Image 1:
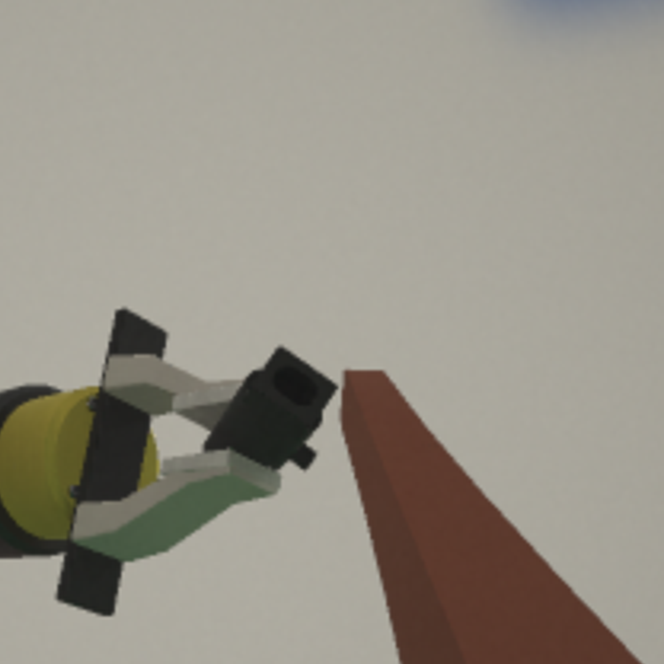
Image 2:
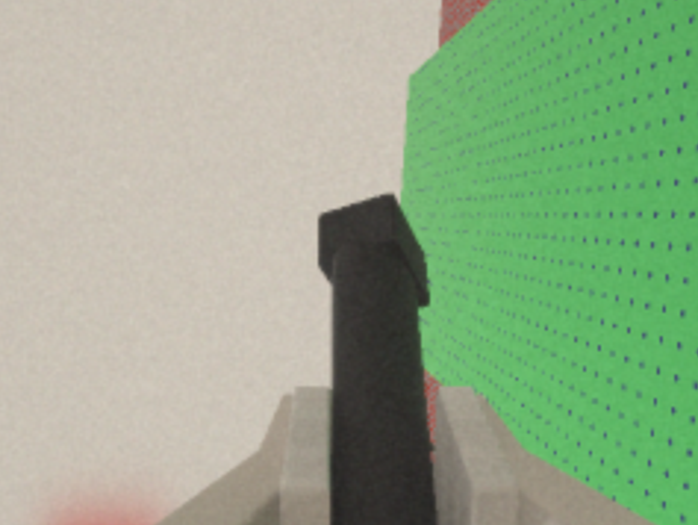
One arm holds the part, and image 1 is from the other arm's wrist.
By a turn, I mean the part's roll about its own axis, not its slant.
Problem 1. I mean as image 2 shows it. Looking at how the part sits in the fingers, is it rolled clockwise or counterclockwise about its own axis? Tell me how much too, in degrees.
24 degrees counterclockwise
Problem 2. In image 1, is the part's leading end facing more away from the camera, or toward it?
toward
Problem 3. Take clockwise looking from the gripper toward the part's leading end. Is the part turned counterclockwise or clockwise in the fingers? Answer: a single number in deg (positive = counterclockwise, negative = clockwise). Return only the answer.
24
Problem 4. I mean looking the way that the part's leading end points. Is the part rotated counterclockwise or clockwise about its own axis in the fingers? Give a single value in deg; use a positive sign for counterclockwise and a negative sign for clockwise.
24
